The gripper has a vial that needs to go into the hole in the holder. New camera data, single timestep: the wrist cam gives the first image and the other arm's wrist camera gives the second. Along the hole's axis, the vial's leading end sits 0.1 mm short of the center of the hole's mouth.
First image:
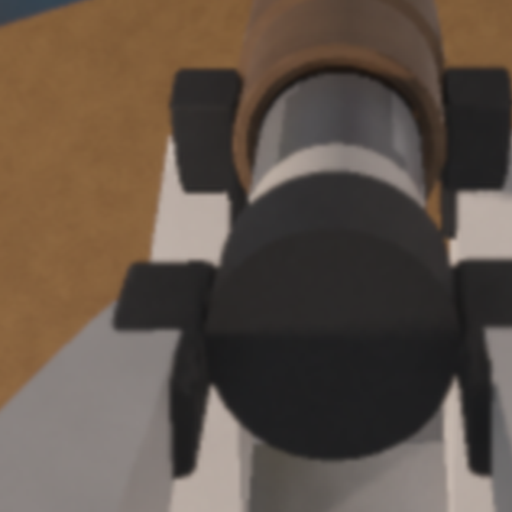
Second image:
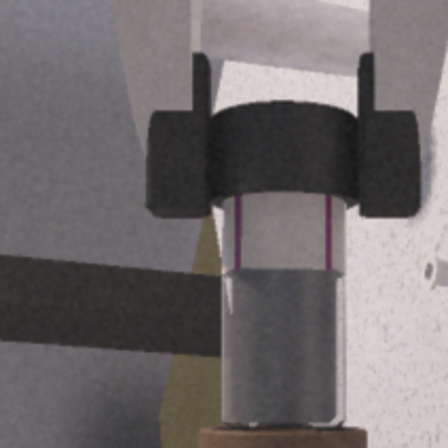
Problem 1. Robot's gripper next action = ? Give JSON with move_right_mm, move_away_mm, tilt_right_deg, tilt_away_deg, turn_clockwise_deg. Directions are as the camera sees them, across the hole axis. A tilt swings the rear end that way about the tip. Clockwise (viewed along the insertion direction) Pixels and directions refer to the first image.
{"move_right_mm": 0.0, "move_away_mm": 0.0, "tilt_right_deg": 0, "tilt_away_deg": 0, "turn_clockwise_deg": 0}
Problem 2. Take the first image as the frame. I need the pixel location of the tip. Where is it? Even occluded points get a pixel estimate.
[339, 147]
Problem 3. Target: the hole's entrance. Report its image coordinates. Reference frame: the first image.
[339, 146]
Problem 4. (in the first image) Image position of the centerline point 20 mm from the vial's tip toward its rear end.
[337, 213]
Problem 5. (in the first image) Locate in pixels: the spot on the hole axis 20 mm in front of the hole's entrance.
[337, 213]
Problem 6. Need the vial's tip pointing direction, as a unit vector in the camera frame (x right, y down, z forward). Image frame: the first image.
[0.01, -0.23, 0.97]
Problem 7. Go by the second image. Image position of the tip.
[283, 427]
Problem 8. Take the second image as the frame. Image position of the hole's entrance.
[283, 428]
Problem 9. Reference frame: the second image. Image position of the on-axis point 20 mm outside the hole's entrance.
[284, 303]
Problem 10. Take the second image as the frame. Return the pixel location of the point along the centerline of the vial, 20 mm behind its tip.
[284, 302]
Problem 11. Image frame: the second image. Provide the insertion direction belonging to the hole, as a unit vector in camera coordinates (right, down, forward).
[0.00, 1.00, -0.08]
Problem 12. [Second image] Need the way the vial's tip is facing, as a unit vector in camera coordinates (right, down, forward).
[0.00, 1.00, -0.08]
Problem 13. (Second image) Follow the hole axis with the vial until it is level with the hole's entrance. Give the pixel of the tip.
[283, 428]
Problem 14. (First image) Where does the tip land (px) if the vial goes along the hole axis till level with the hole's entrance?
[339, 146]
